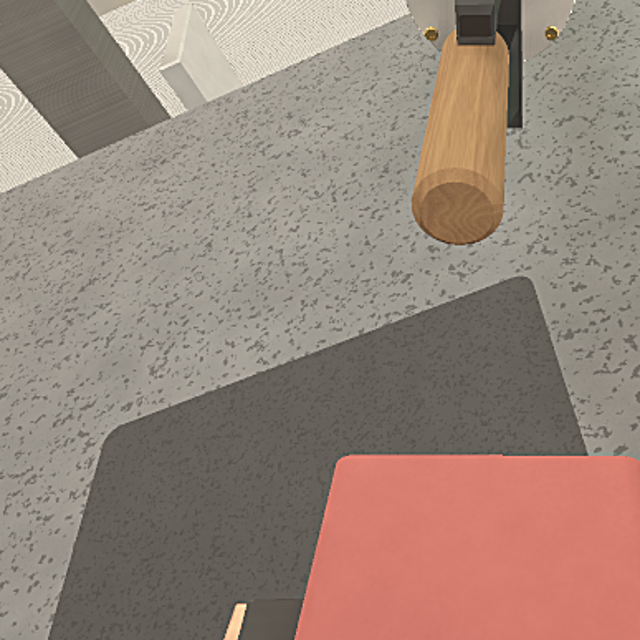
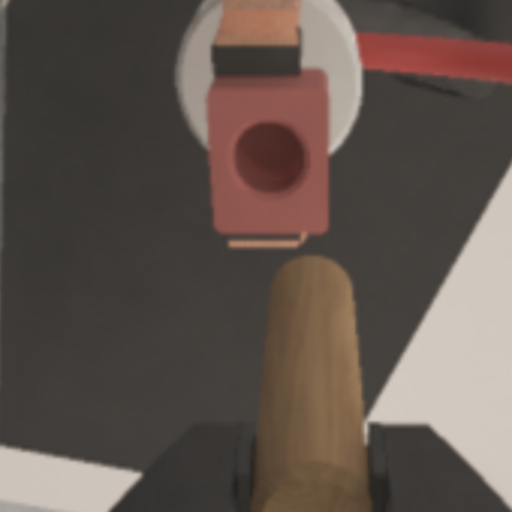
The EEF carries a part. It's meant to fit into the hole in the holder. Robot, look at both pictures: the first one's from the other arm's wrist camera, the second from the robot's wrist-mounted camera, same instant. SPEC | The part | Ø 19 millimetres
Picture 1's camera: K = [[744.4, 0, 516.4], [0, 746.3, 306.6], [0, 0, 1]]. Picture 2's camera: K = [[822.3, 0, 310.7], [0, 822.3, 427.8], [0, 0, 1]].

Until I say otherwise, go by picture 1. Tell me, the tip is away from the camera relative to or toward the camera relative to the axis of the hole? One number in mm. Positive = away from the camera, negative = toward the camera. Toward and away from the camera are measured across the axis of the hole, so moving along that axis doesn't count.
-11

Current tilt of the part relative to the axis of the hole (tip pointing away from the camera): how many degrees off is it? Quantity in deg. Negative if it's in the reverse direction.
0

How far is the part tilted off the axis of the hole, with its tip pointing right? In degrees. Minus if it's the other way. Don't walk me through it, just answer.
0
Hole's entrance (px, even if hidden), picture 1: (501, 527)
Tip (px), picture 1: (456, 213)
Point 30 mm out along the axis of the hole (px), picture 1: (506, 379)
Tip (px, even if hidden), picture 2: (311, 290)
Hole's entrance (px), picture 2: (268, 159)
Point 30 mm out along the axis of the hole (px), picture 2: (263, 195)
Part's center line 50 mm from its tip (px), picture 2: (311, 411)
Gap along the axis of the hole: 64 mm
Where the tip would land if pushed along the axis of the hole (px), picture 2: (311, 195)
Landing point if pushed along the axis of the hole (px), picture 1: (422, 478)

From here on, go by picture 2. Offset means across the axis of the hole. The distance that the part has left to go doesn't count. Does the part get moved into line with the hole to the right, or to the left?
left

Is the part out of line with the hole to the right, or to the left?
right
